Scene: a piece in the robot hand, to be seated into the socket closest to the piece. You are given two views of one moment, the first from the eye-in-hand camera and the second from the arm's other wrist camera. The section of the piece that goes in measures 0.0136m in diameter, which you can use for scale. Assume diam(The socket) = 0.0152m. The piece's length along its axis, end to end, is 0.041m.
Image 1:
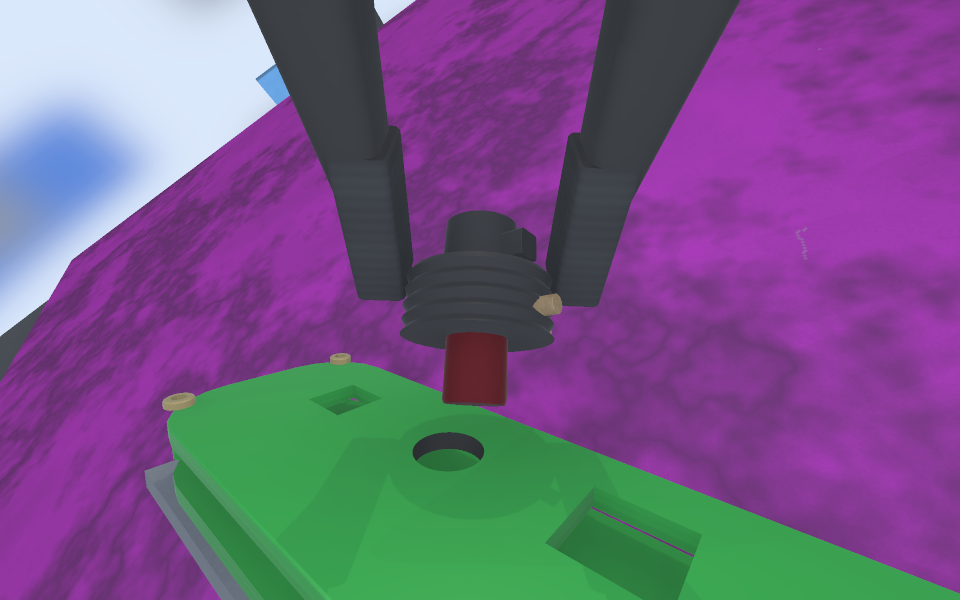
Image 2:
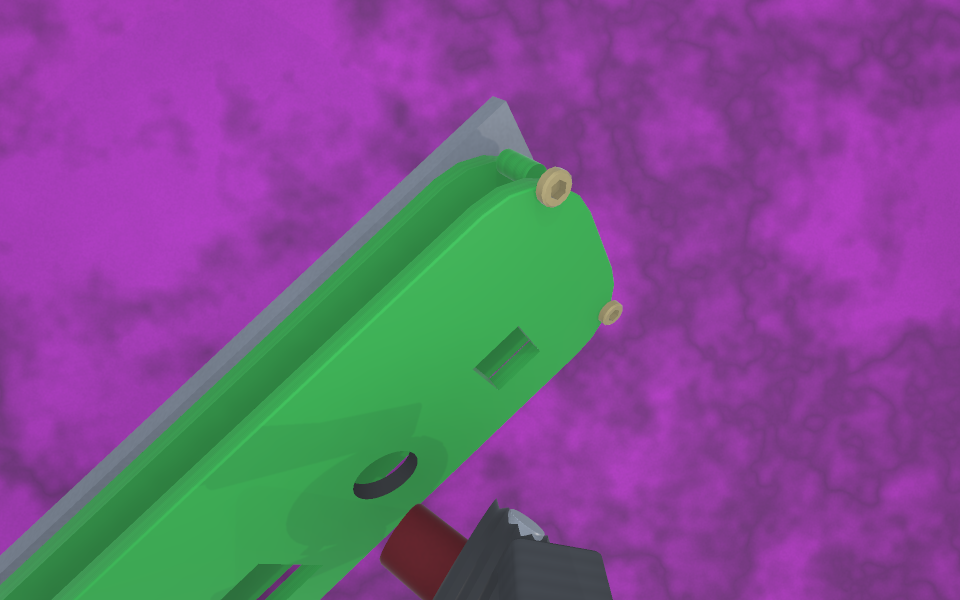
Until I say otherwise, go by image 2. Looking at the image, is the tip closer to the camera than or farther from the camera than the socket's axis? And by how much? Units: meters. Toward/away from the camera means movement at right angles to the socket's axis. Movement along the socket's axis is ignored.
0.005 m farther

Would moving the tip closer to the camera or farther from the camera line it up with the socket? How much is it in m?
0.005 m closer

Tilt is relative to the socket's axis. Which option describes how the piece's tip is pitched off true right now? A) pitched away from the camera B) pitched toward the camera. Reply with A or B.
B

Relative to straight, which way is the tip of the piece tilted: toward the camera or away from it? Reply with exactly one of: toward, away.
toward

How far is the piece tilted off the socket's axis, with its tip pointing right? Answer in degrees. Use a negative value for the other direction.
-25

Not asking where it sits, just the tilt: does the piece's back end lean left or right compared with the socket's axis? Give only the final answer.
right
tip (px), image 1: [474, 404]
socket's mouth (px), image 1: [448, 450]
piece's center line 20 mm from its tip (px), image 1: [478, 312]
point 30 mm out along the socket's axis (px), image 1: [451, 312]
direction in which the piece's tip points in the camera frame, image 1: [-0.04, 0.95, -0.29]
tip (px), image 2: [400, 531]
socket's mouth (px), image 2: [386, 475]
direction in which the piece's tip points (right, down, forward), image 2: [-0.83, -0.46, 0.31]
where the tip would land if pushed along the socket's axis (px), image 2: [382, 489]
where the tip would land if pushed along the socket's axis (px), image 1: [472, 450]

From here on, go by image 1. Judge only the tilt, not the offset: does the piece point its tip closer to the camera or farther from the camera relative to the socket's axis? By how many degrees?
28 degrees closer

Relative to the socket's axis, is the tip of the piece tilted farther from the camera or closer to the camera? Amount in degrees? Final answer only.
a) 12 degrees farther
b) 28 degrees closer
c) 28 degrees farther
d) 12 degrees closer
b
